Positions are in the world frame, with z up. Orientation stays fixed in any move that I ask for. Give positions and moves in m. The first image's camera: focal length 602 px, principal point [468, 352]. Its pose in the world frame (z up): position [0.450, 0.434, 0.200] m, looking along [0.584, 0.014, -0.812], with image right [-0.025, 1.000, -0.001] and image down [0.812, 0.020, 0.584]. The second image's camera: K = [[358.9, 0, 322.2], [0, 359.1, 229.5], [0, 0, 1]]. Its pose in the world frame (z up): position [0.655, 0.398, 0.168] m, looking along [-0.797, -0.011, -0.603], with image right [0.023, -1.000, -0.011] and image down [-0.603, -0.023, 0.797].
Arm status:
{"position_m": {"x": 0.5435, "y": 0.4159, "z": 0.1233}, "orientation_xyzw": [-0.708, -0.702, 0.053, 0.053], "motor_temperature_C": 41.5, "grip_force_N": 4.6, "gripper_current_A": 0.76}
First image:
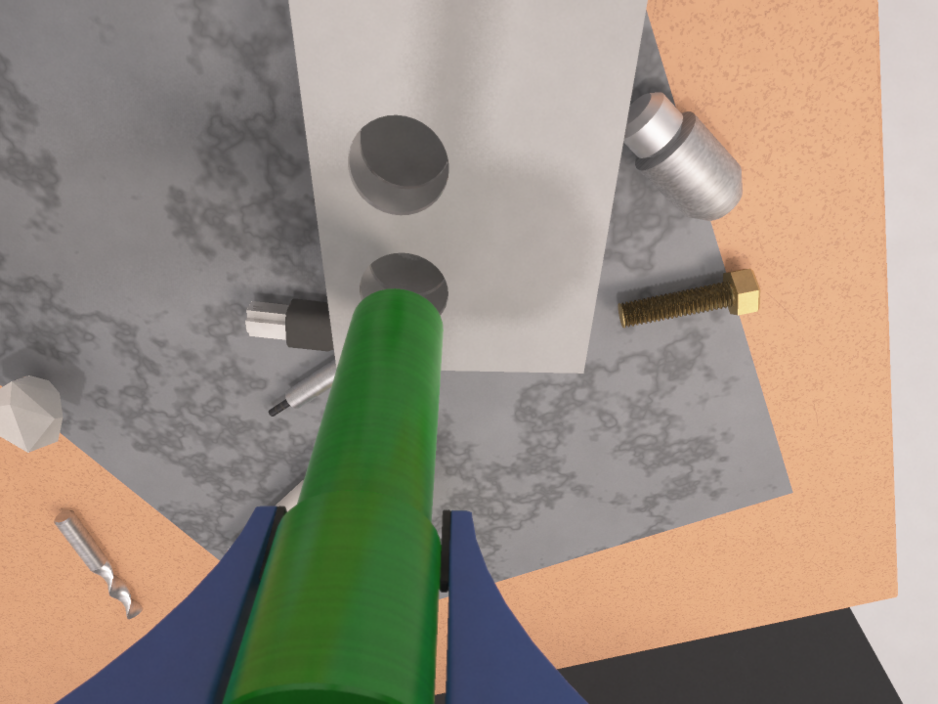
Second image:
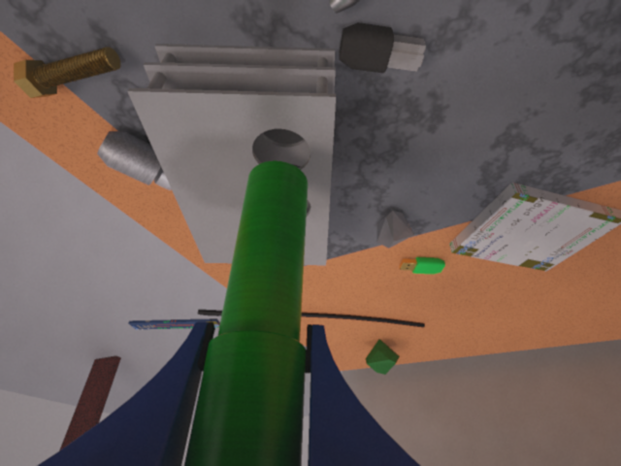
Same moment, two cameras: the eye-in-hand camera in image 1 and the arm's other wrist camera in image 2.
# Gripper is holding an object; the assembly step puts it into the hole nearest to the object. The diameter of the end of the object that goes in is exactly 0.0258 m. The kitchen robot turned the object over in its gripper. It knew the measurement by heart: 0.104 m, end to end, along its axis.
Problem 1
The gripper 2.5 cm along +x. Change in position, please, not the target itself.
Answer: {"x": 0.0250, "y": 0.0000, "z": 0.0000}

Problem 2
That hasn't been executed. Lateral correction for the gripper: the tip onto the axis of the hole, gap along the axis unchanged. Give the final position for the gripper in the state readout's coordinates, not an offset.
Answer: {"x": 0.5434, "y": 0.4160, "z": 0.1233}
